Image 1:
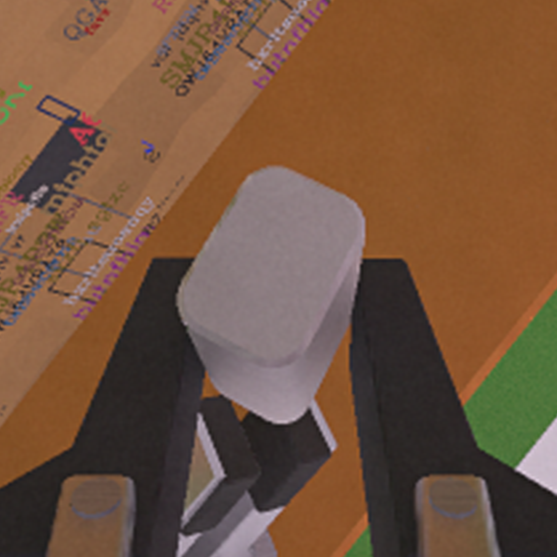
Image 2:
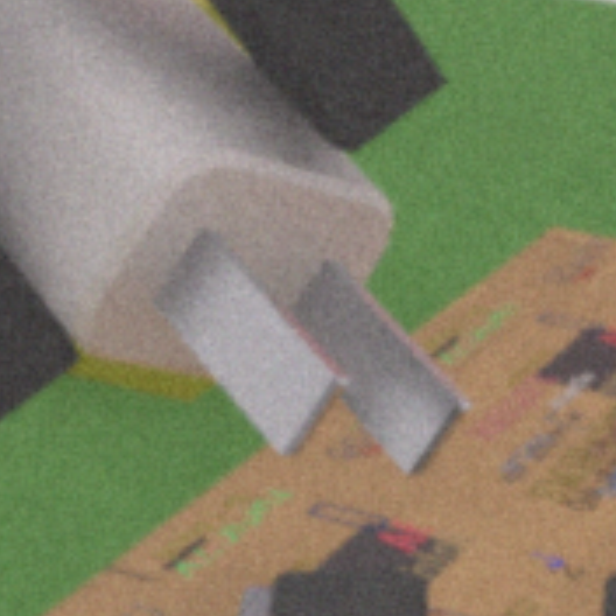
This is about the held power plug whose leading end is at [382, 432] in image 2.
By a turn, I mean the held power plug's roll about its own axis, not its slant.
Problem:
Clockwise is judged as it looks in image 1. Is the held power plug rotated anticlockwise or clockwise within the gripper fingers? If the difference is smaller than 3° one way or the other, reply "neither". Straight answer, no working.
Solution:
Clockwise
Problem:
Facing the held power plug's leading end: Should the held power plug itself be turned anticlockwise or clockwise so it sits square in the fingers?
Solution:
Clockwise
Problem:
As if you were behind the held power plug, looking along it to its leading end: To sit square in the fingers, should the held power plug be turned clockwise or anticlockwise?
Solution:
Anticlockwise
